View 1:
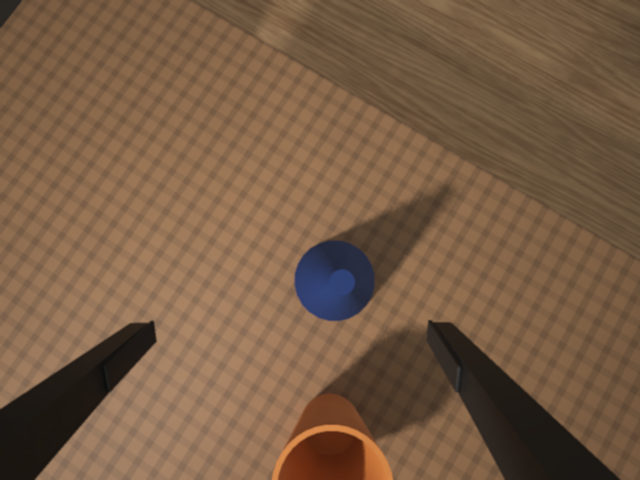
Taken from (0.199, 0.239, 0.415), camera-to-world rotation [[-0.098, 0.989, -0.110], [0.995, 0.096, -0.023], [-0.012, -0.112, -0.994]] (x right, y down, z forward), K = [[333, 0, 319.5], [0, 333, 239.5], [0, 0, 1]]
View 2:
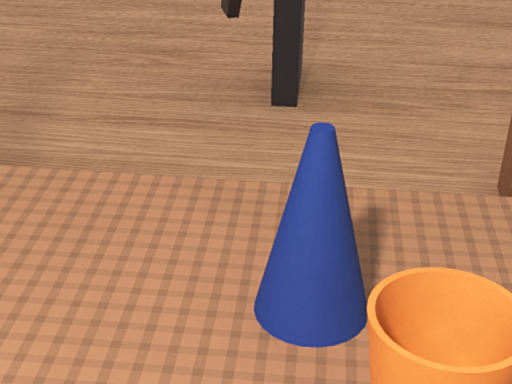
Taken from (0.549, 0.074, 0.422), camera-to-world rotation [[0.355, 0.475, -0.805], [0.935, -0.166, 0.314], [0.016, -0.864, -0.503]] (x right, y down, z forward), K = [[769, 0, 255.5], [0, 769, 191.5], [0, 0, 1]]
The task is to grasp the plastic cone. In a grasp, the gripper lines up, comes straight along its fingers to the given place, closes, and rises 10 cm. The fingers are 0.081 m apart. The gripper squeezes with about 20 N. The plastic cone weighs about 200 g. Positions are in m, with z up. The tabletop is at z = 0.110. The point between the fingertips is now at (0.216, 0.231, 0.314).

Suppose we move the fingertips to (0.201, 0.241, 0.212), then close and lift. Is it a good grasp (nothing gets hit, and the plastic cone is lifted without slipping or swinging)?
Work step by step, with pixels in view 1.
Open fingertips: (259, 280) and (393, 279)
Their height above the table: 0.102 m
Way in: clear.
The fingers overlap it by 0.027 m from their tips.
Width at the pads: 0.026 m
Once gripped, the pads press on it about 15° from head-on.
Weight: about 200 g
Center of mass: (336, 280)
The pads can hold that.
Answer: Yes.
